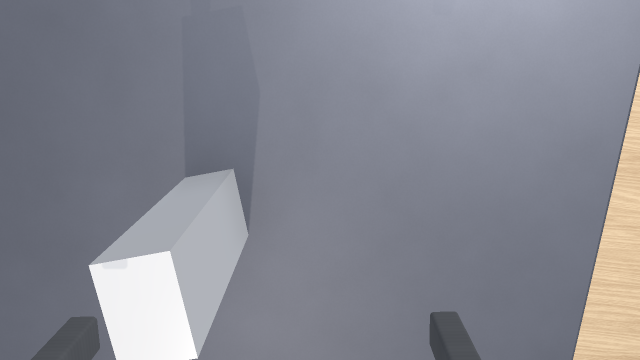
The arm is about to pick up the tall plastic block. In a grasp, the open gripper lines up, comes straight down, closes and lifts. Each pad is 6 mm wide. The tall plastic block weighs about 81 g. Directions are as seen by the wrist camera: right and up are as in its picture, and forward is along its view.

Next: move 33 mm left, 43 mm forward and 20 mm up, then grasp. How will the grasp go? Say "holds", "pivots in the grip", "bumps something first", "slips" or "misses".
holds

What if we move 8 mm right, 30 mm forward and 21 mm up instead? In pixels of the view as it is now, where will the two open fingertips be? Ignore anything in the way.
(164, 237) and (438, 233)

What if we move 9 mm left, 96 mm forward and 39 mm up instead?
(166, 177) and (364, 174)

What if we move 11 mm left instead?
(55, 332) and (384, 328)

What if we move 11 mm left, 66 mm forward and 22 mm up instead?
(139, 224) and (365, 220)
